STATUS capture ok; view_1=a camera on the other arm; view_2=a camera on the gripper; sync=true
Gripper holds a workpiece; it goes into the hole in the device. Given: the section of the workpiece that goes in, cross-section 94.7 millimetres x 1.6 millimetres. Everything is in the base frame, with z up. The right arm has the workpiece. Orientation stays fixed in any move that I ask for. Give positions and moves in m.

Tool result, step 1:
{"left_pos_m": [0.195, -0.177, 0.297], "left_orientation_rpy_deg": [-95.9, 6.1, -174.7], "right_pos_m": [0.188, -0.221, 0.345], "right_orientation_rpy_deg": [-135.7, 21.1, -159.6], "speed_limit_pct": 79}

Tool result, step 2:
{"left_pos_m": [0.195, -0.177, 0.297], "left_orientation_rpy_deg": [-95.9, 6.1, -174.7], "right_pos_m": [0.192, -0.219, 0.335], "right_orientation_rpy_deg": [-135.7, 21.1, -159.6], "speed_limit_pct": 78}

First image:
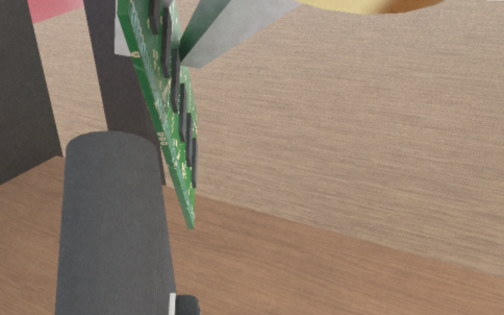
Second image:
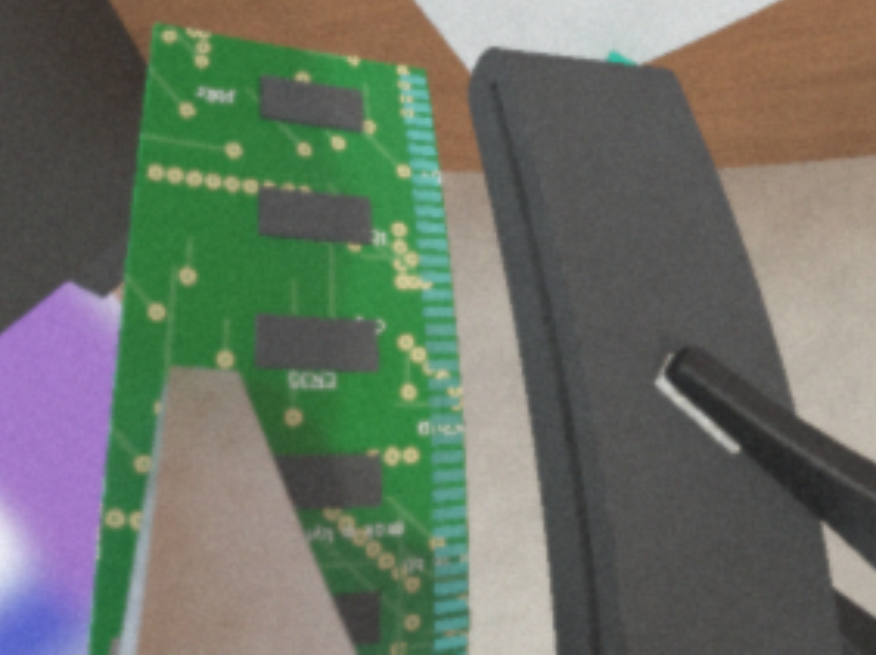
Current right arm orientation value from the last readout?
[-135.7, 21.1, -159.6]
